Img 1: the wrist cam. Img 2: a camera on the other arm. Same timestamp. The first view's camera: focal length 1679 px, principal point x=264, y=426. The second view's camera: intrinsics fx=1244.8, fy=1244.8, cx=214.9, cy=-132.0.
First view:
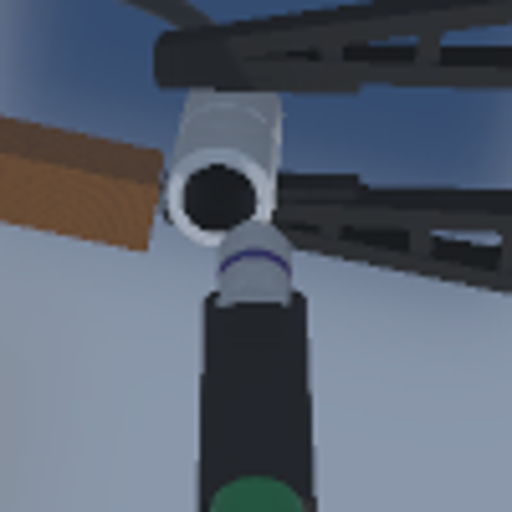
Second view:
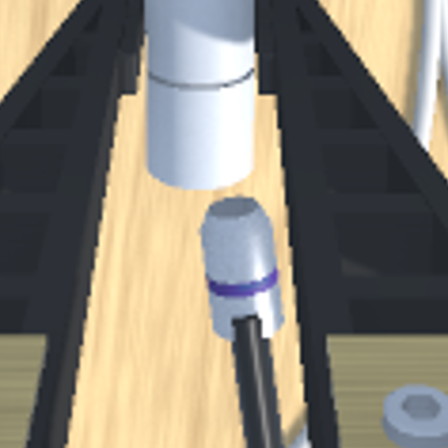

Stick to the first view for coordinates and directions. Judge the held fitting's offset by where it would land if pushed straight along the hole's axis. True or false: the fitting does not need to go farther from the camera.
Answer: True
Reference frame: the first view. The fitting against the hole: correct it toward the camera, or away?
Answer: toward the camera
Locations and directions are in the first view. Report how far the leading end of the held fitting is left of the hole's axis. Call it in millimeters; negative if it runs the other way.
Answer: -5
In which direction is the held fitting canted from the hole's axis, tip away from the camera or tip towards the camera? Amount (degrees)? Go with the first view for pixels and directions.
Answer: 6.6 deg towards
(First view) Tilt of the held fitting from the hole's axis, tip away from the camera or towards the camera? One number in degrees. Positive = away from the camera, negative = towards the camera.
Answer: -6.6
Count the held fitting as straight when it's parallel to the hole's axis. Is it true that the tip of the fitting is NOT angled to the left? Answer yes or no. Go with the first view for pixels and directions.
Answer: no
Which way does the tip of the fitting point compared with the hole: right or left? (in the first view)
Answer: Left
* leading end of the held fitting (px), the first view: x=254, y=242
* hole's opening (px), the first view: x=219, y=199
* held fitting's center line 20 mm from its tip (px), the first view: x=255, y=354
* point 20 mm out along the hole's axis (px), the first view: x=204, y=287
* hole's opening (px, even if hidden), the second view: x=199, y=167
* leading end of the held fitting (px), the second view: x=233, y=207
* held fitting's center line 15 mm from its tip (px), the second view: x=249, y=331
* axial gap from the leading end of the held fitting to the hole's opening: 3 mm
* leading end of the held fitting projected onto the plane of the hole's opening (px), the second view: x=233, y=183
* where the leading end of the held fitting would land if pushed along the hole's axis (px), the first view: x=255, y=230
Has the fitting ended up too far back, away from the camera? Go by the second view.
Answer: No
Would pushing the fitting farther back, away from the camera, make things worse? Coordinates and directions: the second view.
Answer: No
